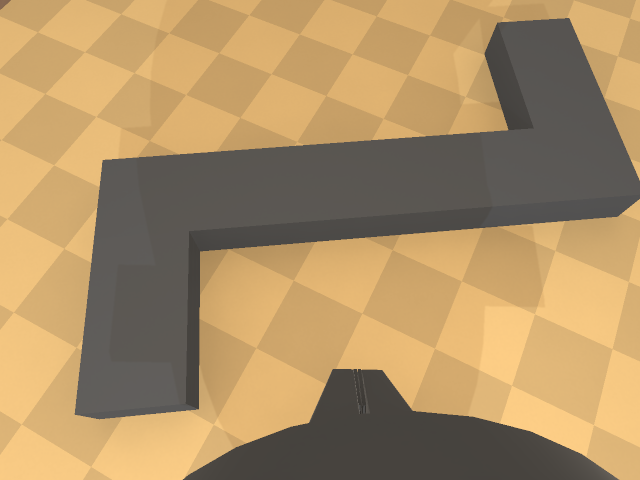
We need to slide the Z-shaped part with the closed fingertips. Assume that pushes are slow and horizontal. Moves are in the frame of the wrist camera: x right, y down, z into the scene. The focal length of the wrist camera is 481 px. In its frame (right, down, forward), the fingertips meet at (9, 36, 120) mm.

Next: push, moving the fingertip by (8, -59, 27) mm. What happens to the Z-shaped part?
It slides along with almost no turn.

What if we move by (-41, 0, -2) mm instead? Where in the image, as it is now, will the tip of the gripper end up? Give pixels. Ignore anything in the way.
(190, 385)

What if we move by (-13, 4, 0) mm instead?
(305, 398)
